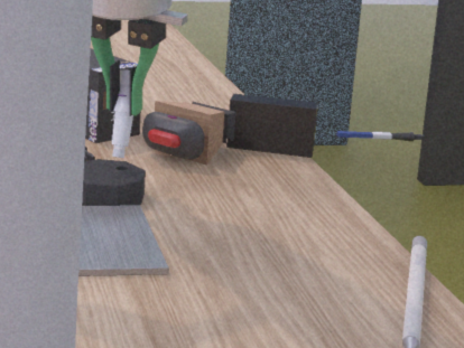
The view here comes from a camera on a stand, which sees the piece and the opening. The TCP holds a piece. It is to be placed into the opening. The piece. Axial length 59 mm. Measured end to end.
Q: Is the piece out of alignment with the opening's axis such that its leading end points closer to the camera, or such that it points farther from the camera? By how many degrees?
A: Closer, 20.7°
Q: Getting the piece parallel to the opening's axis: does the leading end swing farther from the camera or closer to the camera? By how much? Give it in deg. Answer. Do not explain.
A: Farther, 20.7°
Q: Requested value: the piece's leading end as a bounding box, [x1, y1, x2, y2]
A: [112, 156, 124, 158]
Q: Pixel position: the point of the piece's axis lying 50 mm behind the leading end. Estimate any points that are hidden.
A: (128, 85)
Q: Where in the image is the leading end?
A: (118, 157)
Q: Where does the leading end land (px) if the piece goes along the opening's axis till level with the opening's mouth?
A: (117, 170)
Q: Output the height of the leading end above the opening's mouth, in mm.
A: 10 mm
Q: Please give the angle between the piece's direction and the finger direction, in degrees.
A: 30.8°
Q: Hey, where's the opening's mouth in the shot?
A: (121, 168)
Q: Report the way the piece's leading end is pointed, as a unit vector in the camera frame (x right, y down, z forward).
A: [-0.14, 0.98, -0.13]
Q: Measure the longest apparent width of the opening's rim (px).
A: 12 px
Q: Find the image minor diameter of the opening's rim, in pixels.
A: 4 px
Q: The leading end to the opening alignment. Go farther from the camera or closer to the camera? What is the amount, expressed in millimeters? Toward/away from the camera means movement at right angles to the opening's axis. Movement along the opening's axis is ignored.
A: Unclear from this view: somewhere between 0 mm and 10 mm farther. I'd look again from closer, or from another side.
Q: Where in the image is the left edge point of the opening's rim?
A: (115, 167)
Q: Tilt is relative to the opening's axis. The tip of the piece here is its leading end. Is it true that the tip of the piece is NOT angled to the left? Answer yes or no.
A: no
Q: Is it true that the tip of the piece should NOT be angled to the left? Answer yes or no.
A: yes
